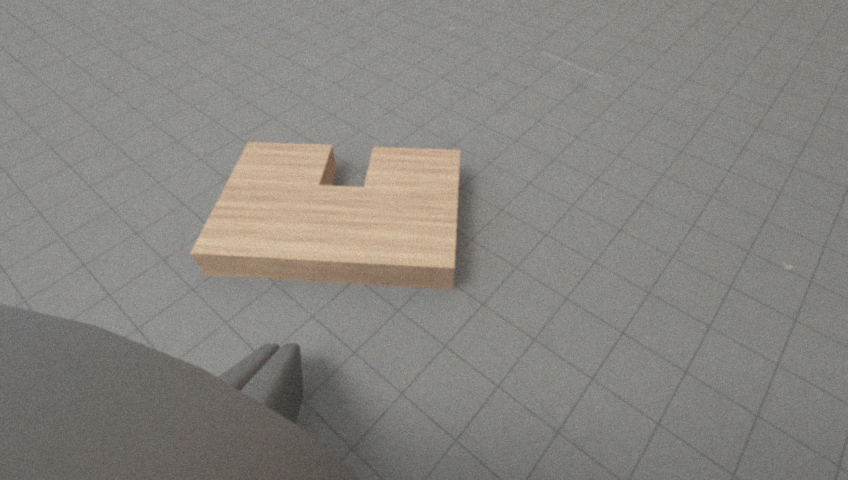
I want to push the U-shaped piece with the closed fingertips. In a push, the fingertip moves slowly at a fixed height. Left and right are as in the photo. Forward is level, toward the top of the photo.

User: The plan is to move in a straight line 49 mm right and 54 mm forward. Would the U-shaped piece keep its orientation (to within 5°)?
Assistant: No.
